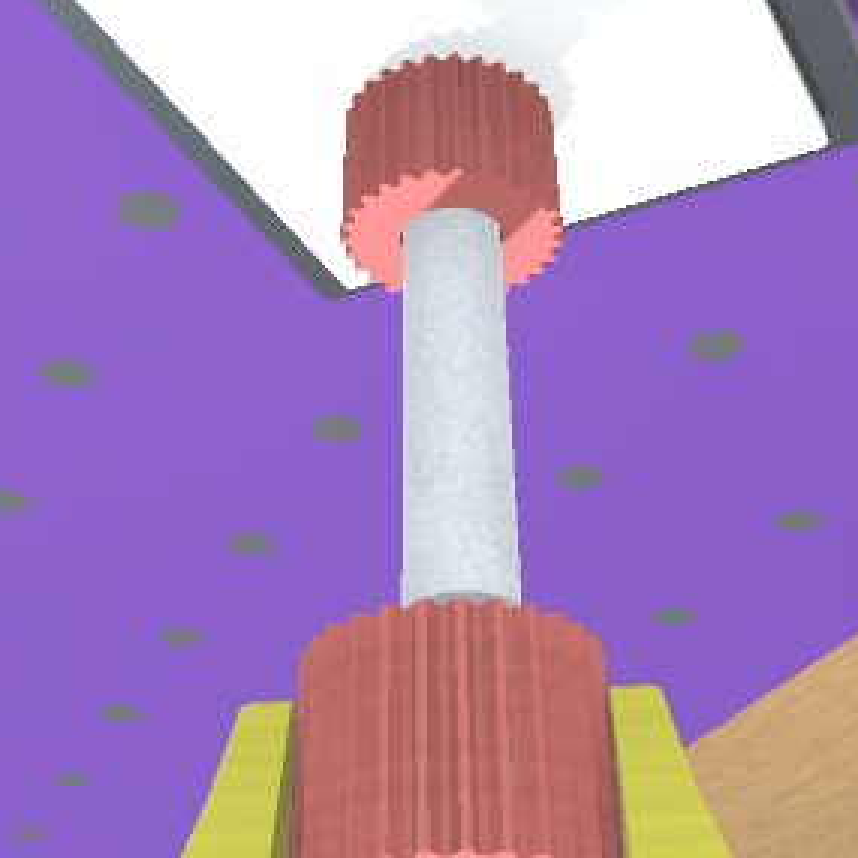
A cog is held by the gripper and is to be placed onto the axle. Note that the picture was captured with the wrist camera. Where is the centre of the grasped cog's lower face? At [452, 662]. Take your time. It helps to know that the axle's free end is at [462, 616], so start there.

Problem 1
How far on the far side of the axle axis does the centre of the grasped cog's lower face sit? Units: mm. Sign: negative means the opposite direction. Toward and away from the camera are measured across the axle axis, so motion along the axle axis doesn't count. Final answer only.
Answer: -10.0
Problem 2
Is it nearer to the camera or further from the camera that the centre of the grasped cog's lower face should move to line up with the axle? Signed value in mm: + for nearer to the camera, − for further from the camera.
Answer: -10.0
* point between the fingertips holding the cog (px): [452, 717]
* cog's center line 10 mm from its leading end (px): [454, 787]
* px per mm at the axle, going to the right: 10.2
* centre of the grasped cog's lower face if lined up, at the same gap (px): [464, 703]
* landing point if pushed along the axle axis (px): [450, 572]
